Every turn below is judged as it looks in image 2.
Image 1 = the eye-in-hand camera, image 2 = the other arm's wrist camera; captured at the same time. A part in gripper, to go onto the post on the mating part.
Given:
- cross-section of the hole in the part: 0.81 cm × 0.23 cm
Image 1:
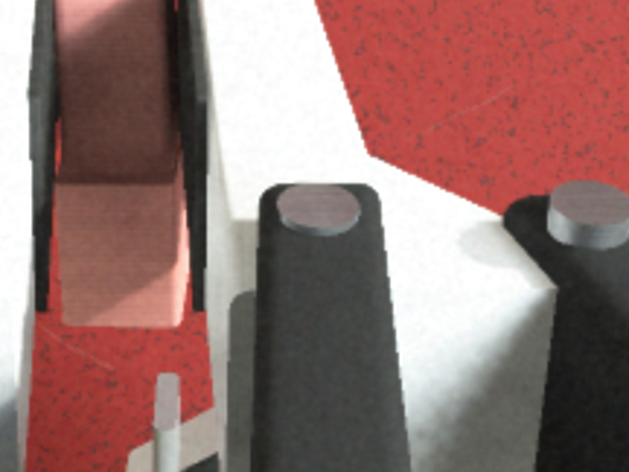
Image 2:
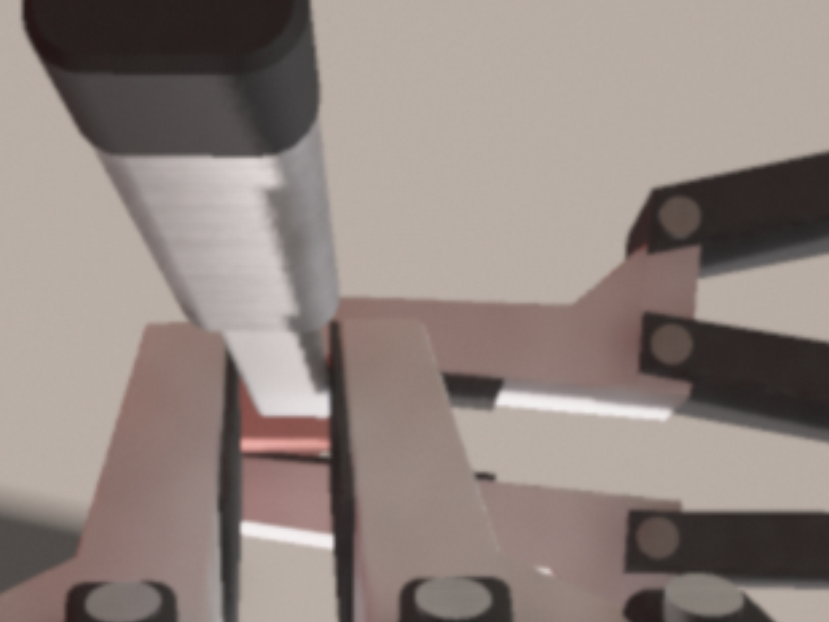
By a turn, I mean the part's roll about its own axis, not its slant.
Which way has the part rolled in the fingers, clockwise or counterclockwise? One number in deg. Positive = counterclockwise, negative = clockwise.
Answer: 6.7
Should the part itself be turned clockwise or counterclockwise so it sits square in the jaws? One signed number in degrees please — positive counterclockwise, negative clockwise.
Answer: -6.7
